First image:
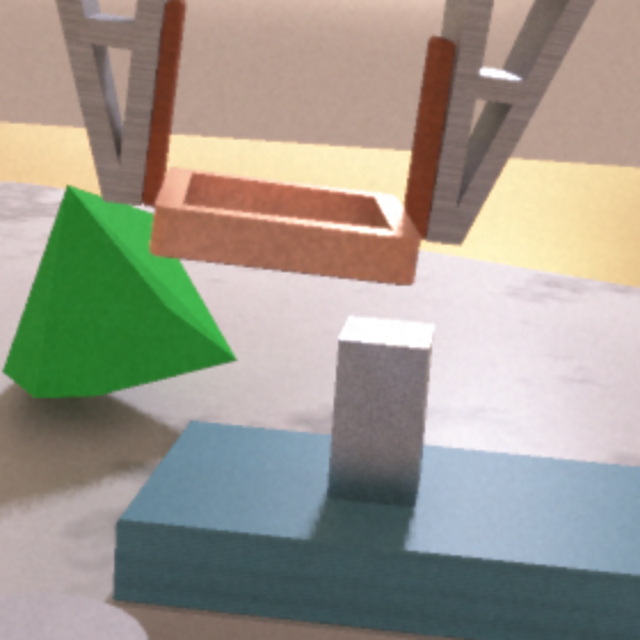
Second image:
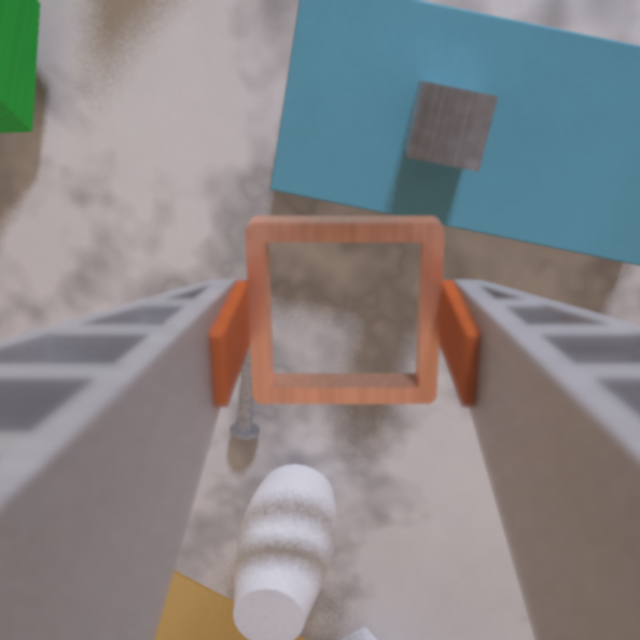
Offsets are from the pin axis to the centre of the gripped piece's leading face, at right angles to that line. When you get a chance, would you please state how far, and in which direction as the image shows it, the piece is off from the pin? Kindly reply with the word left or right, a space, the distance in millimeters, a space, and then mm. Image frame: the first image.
left 16 mm

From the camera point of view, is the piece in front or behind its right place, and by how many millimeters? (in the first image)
In front, 31 mm

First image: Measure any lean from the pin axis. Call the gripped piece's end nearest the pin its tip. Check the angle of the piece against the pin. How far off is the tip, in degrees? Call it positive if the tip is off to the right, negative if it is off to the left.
-3.8°

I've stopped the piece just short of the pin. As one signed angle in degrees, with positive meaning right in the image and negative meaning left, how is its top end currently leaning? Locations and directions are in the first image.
3.8°

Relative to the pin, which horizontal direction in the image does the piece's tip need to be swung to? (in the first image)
Right
